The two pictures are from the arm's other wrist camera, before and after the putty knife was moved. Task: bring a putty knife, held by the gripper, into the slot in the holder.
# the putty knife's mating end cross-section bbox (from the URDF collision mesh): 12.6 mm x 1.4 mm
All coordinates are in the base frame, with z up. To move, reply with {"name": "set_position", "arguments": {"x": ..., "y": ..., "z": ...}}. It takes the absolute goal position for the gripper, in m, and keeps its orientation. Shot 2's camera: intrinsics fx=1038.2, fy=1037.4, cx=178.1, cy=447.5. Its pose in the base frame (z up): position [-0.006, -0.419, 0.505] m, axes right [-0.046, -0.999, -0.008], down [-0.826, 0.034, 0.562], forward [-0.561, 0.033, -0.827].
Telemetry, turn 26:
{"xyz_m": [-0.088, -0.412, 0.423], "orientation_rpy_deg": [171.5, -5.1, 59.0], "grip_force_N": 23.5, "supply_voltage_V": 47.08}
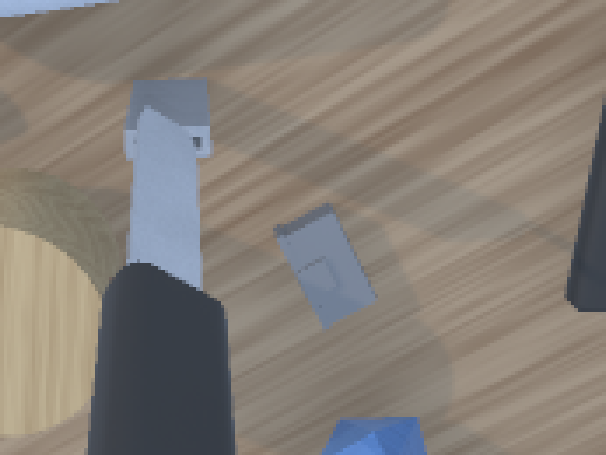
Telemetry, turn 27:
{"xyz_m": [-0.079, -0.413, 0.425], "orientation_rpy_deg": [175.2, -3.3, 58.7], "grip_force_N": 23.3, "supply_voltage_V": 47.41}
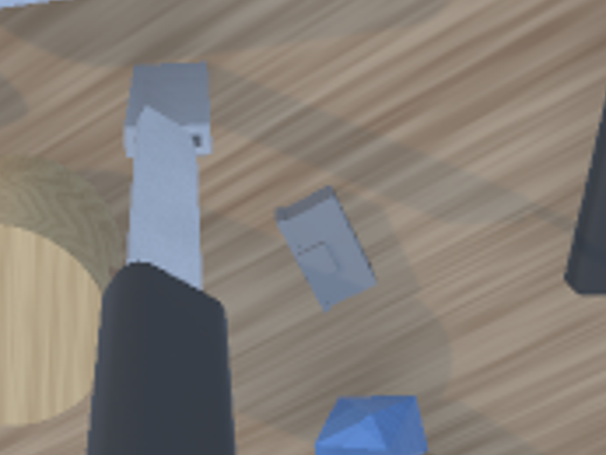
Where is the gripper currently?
[-0.079, -0.413, 0.425]
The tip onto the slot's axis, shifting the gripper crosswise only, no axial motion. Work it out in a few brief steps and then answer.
Now at [-0.079, -0.413, 0.425]
Move by [-0.005, 0.000, 0.000]
x: -0.079 - 0.005 = -0.084
y: -0.413 + 0.000 = -0.413
z: 0.425 + 0.000 = 0.425
Final answer: {"name": "set_position", "arguments": {"x": -0.084, "y": -0.413, "z": 0.425}}
